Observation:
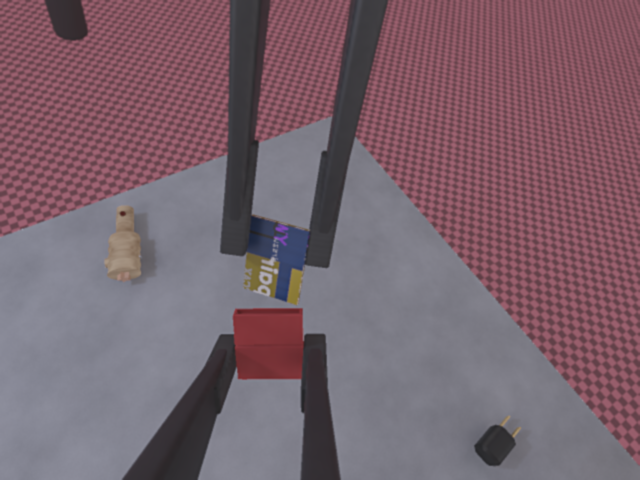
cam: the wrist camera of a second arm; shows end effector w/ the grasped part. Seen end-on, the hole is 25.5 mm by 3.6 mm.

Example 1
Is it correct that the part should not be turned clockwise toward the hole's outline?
Yes

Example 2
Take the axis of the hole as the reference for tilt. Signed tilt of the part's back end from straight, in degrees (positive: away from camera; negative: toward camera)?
-4°

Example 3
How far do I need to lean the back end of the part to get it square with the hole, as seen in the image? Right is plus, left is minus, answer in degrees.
-9°

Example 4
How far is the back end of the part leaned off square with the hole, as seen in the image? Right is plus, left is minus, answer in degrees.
9°

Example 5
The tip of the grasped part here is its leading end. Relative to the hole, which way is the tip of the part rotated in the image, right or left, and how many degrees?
Left, 9 degrees

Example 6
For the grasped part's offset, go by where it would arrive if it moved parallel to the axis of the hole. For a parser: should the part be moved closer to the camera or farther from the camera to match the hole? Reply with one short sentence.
It should be moved closer to the camera.

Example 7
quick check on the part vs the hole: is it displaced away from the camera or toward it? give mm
away from the camera, 1.6 mm

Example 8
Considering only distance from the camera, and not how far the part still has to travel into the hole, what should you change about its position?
Move it closer to the camera

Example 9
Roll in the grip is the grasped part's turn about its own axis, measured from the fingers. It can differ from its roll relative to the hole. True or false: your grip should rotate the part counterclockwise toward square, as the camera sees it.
True

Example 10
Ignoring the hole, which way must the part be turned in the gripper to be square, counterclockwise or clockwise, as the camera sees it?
It must be turned counterclockwise in the gripper.

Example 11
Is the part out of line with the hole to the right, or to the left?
right

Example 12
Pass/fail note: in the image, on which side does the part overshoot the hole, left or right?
Right

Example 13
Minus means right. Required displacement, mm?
1.3 mm
